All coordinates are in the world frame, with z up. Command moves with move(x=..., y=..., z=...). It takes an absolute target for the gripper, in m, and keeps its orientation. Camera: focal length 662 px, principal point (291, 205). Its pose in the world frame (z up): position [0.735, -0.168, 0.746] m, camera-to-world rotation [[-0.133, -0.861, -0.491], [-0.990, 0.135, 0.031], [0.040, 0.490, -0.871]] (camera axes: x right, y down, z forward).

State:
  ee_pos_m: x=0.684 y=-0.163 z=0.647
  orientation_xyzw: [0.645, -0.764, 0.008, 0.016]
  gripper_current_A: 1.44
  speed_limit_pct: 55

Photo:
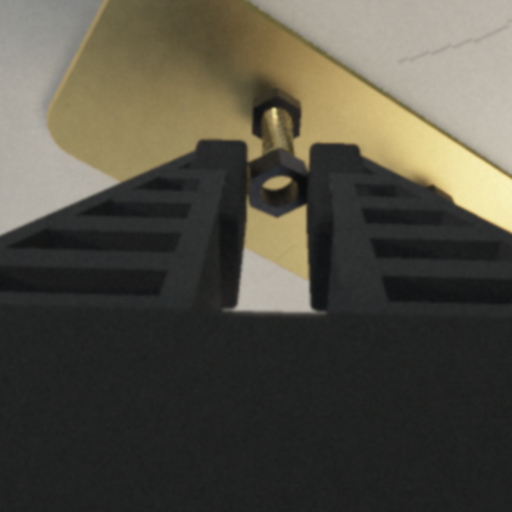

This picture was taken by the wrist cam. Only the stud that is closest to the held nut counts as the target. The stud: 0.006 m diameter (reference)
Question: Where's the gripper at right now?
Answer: x=0.684 y=-0.163 z=0.647
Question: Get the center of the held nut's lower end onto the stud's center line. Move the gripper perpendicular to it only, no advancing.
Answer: move(x=0.685, y=-0.164, z=0.647)
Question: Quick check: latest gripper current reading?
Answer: 1.44 A
